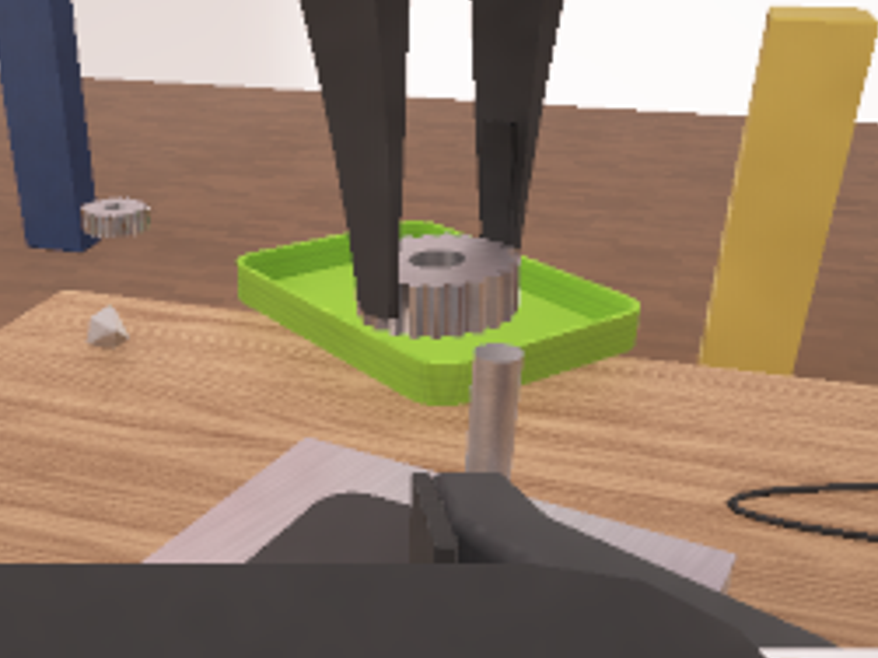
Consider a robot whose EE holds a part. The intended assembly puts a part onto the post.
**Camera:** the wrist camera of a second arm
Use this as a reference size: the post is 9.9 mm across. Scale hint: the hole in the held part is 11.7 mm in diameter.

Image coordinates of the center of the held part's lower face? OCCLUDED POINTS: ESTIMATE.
(436, 308)

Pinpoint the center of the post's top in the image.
(498, 352)

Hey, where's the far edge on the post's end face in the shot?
(498, 343)

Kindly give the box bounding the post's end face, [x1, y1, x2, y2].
[474, 343, 523, 362]

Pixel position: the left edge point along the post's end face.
(474, 351)

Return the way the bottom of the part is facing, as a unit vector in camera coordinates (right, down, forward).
[0.06, 0.84, 0.54]

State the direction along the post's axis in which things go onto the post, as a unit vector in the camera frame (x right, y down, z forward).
[0.00, 0.85, 0.53]

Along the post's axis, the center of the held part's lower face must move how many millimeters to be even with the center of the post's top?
3.4 mm

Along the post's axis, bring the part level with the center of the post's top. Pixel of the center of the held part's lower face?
(435, 323)

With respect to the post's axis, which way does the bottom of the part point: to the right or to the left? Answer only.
right

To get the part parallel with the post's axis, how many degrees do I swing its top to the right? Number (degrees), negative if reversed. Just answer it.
+3

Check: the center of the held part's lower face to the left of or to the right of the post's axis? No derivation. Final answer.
left

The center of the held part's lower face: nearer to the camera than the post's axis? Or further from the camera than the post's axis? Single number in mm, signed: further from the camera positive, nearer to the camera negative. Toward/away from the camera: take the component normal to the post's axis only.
+14.0

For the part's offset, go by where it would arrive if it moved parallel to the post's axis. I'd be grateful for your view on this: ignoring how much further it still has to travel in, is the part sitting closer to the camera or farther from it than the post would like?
farther

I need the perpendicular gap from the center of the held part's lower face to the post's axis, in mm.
19.3
